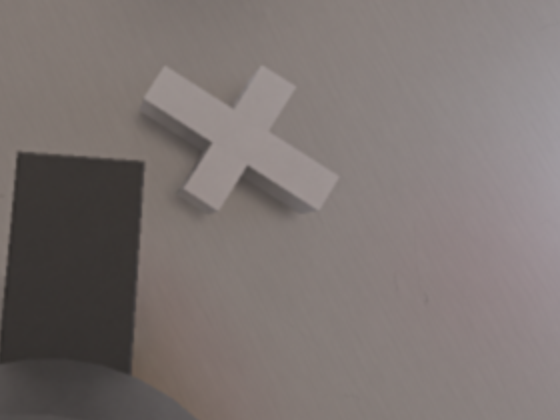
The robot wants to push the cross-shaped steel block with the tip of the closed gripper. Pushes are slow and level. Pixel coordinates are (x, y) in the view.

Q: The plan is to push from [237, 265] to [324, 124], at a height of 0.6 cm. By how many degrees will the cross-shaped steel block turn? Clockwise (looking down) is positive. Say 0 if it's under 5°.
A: -54
